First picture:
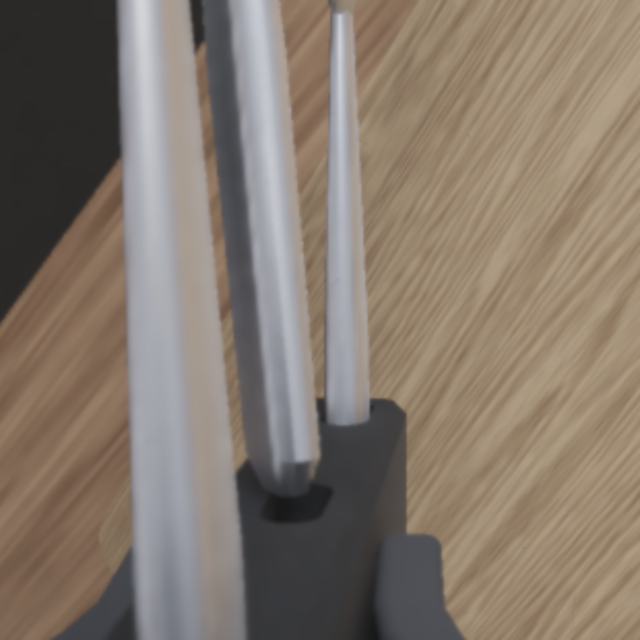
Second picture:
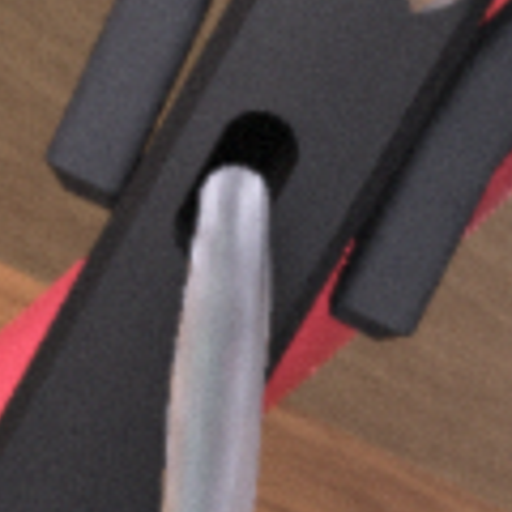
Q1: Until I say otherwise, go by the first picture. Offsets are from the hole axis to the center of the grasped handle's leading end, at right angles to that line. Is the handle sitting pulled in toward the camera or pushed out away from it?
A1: Pushed out away from the camera, 2.8 mm.

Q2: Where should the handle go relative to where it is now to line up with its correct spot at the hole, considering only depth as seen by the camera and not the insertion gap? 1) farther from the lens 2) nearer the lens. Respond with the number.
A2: 2

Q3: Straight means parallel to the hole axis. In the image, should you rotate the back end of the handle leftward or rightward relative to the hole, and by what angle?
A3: Rightward, 3°

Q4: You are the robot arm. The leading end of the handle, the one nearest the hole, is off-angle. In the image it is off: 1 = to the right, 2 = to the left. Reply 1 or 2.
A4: 1

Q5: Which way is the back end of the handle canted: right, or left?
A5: It's canted left.

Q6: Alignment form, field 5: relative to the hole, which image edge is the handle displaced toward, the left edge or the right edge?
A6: Left edge

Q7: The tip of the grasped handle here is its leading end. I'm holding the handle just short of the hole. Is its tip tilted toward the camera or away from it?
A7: Toward the camera.

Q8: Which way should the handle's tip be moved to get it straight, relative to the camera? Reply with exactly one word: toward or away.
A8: away

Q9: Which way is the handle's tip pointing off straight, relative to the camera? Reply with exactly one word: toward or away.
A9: toward
